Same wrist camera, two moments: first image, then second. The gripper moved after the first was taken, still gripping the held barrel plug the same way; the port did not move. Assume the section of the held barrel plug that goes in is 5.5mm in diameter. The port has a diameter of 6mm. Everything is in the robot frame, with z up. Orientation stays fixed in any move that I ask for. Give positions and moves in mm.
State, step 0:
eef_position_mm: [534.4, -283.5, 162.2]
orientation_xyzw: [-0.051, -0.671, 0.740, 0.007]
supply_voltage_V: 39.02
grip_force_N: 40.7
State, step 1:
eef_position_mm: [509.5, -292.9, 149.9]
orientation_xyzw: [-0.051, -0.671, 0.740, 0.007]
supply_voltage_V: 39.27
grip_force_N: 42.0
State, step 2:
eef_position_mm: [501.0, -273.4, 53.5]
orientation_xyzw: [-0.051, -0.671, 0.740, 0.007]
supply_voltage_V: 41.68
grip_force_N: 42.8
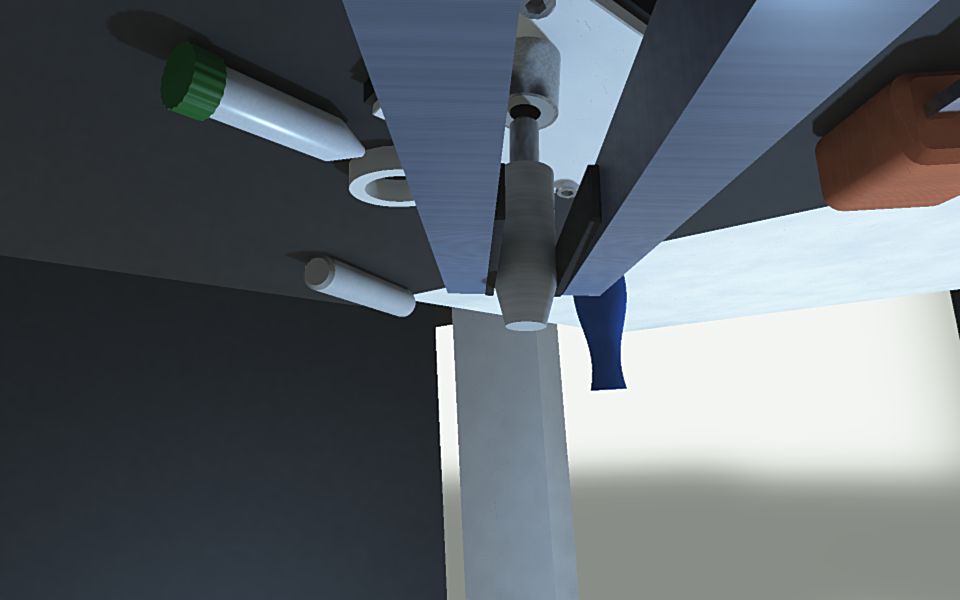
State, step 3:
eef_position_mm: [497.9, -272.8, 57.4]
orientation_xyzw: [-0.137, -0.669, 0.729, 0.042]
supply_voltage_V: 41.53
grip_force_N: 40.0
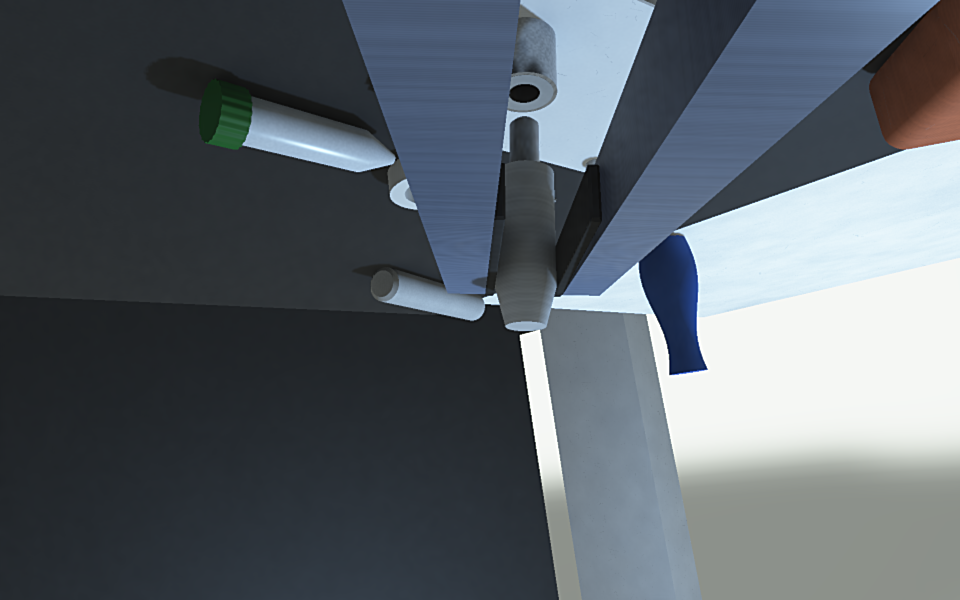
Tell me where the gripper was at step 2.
[501.0, -273.4, 53.5]
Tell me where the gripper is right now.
[497.9, -272.8, 57.4]
